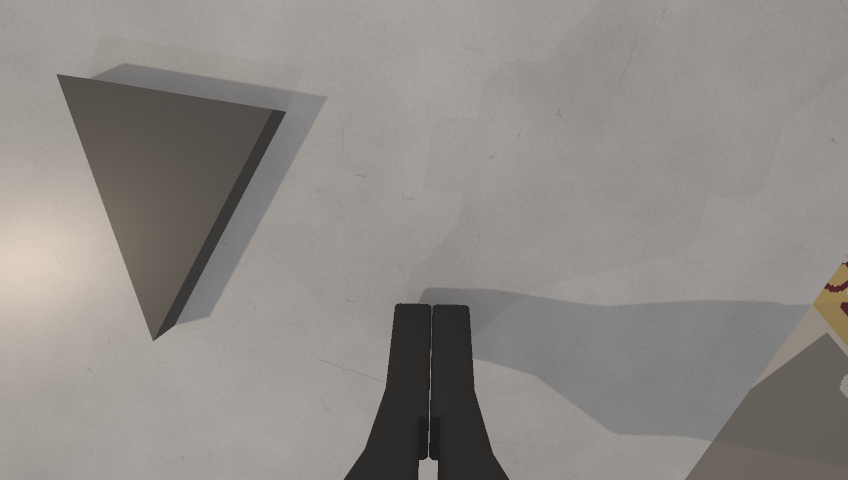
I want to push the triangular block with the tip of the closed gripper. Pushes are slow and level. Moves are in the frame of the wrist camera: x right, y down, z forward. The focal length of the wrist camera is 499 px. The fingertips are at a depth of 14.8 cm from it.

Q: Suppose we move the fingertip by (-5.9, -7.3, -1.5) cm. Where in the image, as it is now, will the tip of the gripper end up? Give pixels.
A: (210, 60)

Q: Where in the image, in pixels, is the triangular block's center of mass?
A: (172, 179)

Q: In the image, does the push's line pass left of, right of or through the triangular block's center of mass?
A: Right of it

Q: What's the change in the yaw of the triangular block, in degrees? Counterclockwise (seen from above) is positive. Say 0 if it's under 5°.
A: 48

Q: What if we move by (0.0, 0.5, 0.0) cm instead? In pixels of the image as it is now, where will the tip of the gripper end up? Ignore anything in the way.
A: (431, 343)

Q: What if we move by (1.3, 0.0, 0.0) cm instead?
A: (476, 326)

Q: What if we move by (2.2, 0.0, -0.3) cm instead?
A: (506, 327)
